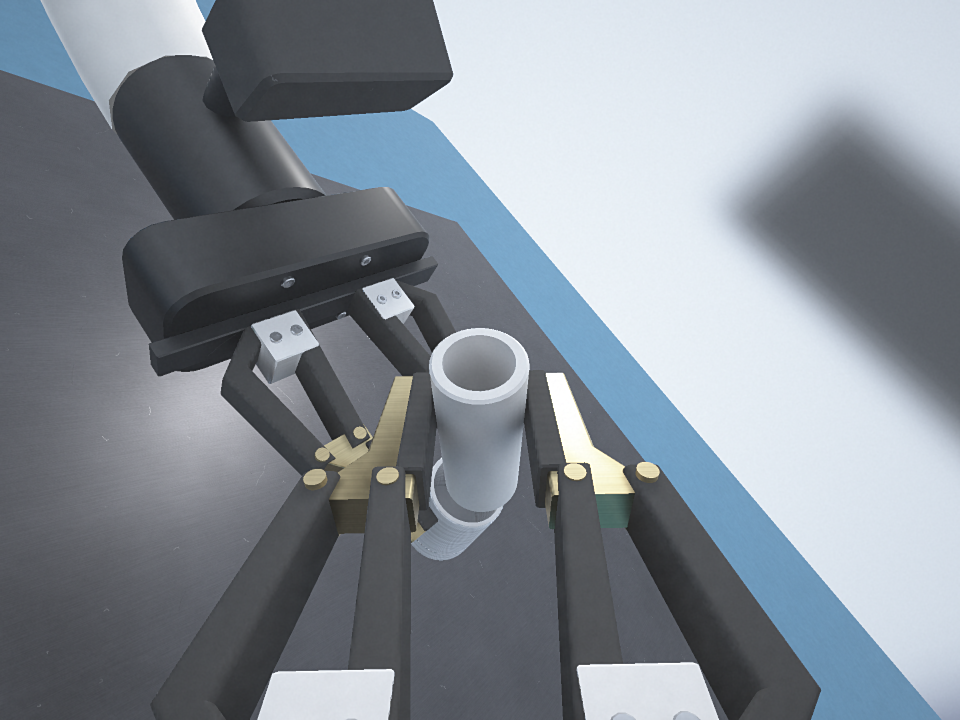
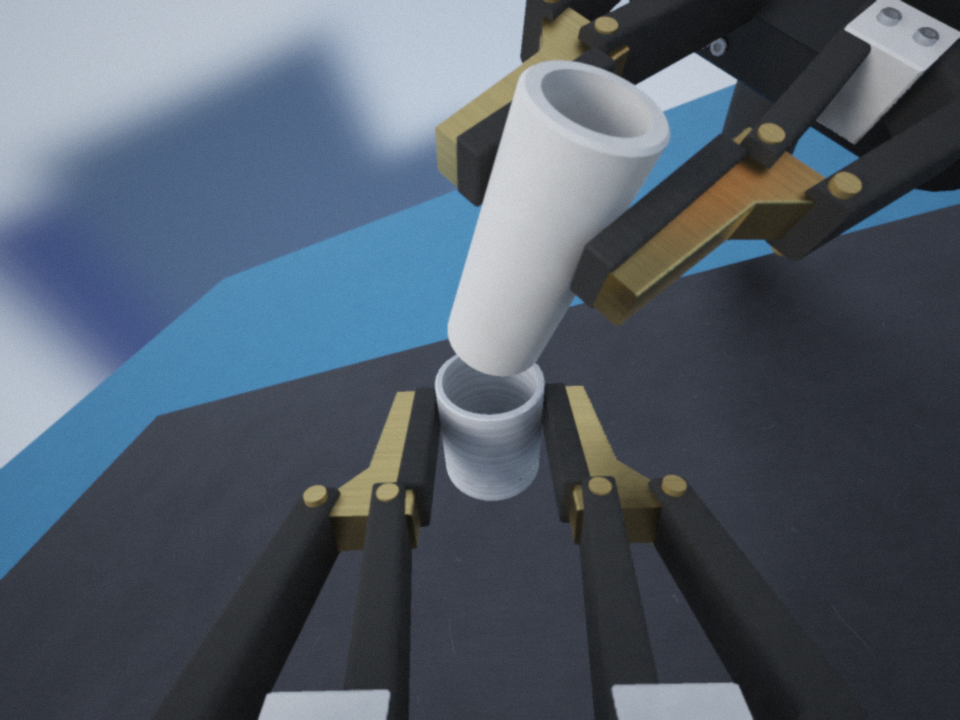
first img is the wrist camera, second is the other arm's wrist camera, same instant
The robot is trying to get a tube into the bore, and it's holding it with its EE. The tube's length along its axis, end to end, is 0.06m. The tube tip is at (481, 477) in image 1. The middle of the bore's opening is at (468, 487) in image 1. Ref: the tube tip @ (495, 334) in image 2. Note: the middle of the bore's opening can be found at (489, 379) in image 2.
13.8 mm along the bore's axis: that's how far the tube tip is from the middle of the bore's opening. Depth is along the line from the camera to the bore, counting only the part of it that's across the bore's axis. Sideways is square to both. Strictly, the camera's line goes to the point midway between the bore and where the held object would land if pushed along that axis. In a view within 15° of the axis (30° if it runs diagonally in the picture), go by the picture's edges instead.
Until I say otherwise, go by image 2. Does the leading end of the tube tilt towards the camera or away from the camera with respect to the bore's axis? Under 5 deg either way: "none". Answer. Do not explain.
Away

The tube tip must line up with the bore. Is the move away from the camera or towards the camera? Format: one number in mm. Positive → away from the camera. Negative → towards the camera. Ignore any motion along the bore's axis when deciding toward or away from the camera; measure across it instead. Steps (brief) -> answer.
Image 2: leading end at (495, 334), bore at (489, 379)
Image 1: leading end at (481, 477), bore at (468, 487)
Let g be the gap along the axis, d the offset away from image 2's camera, and s the offset to the right in image 2
s ≈ 1.9 mm
In image 2 it looks 11.3 mm out along the axis: 0.73 g + 0.68 d - 0.01 s = 11.3
In image 1 it looks 1.4 mm across the axis (right is positive): 0.98 d - 0.19 s = 1.4
Solving: g = 13.8 mm, d = 1.8 mm
Answer: -1.8

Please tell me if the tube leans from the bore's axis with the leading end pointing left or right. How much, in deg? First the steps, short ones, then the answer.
Leading end at (495, 334)
50 mm back along its center line: (571, 161)
If it were straight, that would be at (490, 121)
The difference has a component of 75.2 px right
At about 5.65 px/mm, that's 75.2 / 5.65 = 13.3 mm
Its tail end leans asin(13.3 / 50) = 15° that way, so its leading end points left
Answer: 15 deg left
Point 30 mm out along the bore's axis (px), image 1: (499, 447)
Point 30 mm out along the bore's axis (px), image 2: (486, 284)
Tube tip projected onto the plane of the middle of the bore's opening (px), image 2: (496, 374)
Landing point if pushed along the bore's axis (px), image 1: (467, 494)

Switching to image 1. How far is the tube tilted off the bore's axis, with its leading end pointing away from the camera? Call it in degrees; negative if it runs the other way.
13

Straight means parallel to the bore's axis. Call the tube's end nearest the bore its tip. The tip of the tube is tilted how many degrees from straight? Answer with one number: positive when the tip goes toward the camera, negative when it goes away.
-13°
